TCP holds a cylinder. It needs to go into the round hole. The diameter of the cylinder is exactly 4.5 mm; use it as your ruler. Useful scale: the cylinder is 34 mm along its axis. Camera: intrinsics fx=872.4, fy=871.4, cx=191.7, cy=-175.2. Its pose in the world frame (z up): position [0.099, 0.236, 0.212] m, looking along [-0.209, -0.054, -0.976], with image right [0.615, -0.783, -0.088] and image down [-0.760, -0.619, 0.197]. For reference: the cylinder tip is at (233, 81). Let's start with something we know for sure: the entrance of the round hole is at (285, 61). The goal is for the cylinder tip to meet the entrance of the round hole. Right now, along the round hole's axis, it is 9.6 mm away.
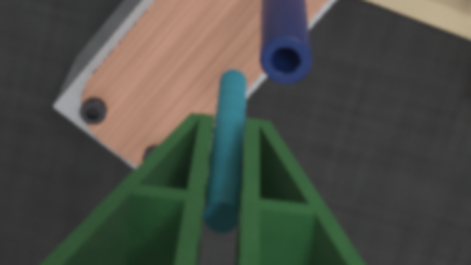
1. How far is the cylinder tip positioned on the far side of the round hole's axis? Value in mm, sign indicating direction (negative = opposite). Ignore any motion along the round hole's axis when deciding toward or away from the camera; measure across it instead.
-0.7
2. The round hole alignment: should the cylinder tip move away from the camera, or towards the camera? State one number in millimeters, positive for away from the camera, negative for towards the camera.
0.7
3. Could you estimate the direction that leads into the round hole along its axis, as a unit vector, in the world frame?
[0.00, 0.00, -1.00]
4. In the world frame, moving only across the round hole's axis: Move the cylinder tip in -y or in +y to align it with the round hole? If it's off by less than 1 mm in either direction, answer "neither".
-y
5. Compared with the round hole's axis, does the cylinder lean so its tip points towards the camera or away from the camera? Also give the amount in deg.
Towards, 1°
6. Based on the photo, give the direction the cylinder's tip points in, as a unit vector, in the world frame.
[0.02, 0.01, -1.00]
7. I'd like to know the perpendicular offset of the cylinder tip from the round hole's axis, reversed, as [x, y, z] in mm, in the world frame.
[4.7, -7.3, 0.0]
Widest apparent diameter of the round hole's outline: 29 px
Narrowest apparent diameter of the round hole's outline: 27 px
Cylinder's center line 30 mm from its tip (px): (222, 198)
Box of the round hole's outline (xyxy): [271, 47, 300, 74]
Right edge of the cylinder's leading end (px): (247, 82)
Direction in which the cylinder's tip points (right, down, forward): [0.09, -0.22, 0.97]
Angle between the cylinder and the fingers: 2°
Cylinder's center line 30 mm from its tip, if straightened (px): (223, 193)
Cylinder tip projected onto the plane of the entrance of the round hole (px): (235, 54)
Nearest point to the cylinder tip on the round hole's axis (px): (286, 88)
